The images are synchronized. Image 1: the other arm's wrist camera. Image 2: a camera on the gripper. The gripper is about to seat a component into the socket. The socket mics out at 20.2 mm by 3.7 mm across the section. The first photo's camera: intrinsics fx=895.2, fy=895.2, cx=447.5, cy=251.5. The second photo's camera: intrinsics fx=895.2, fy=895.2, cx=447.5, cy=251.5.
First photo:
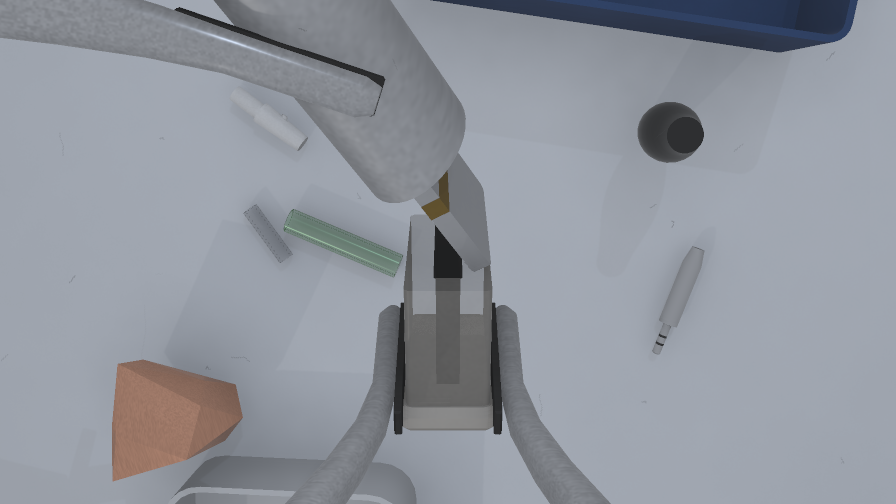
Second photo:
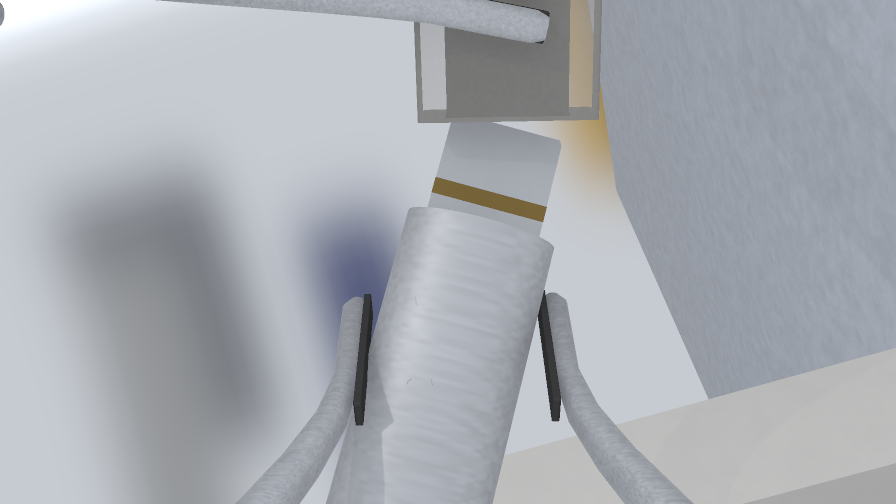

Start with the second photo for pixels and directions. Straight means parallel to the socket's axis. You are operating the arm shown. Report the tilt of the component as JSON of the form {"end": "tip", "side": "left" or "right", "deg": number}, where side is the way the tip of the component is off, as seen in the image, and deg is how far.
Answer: {"end": "tip", "side": "right", "deg": 14}

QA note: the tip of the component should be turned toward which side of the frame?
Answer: Left

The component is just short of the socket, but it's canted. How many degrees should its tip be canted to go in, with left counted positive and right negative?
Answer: +14°

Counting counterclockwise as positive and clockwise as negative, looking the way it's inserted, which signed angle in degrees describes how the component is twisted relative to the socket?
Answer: -3°

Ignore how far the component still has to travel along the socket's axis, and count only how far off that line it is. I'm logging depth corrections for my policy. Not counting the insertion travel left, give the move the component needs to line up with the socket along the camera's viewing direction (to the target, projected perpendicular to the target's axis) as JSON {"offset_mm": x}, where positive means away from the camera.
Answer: {"offset_mm": -4.9}

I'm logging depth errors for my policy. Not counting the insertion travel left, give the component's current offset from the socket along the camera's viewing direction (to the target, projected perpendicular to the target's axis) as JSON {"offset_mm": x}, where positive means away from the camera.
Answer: {"offset_mm": 4.9}

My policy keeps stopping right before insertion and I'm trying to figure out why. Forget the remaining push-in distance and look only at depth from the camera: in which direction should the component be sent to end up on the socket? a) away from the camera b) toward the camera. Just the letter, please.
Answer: b

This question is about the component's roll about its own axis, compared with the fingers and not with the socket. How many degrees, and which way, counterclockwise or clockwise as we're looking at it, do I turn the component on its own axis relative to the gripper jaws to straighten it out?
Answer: 4 degrees counterclockwise

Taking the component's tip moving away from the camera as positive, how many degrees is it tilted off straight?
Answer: 32°

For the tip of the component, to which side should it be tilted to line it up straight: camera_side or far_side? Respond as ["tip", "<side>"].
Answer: ["tip", "camera_side"]

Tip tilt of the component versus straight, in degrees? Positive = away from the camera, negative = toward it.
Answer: +32°
